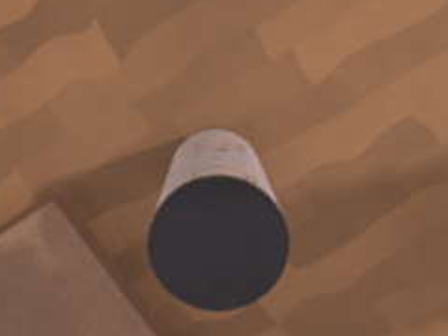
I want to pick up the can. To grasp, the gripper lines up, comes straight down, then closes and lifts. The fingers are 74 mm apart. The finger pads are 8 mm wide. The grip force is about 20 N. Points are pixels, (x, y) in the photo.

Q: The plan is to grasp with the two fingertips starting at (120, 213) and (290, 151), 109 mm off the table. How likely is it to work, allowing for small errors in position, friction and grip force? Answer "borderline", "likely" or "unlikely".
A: borderline
